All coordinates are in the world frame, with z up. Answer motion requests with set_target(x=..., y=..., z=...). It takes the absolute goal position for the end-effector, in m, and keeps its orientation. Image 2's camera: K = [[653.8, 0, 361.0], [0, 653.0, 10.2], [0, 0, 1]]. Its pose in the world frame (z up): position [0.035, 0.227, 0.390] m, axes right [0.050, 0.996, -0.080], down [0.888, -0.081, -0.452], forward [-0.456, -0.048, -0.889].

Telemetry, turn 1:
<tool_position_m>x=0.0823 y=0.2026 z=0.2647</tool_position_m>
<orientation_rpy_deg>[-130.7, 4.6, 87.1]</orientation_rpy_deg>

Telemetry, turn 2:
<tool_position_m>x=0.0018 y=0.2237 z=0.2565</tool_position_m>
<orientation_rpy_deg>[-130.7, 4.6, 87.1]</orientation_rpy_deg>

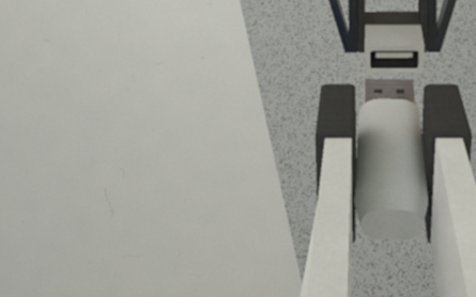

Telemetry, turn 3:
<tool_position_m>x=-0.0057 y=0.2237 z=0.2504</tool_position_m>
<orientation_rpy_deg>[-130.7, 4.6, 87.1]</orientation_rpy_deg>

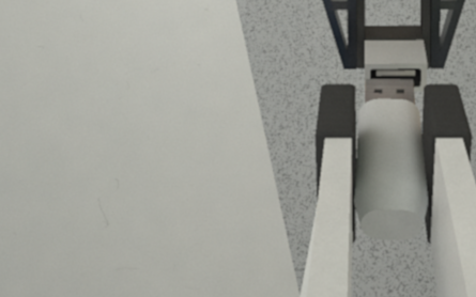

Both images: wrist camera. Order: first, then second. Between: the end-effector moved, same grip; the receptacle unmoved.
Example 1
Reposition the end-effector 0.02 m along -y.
set_target(x=-0.0057, y=0.2037, z=0.2504)
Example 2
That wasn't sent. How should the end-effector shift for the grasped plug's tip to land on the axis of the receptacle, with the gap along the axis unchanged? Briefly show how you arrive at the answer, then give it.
Now at x=-0.0057 y=0.2237 z=0.2504
Move by x=-0.0007 y=0.0019 z=0.0008
x: -0.0057 - 0.0007 = -0.0064
y: 0.2237 + 0.0019 = 0.2256
z: 0.2504 + 0.0008 = 0.2512
So: set_target(x=-0.0064, y=0.2256, z=0.2512)
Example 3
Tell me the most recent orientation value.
[-130.7, 4.6, 87.1]
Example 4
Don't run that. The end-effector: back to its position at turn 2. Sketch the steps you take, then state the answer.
Now at x=-0.0057 y=0.2237 z=0.2504
Move by x=0.0075 y=0.0000 z=0.0061
x: -0.0057 + 0.0075 = 0.0018
y: 0.2237 + 0.0000 = 0.2237
z: 0.2504 + 0.0061 = 0.2565
So: set_target(x=0.0018, y=0.2237, z=0.2565)
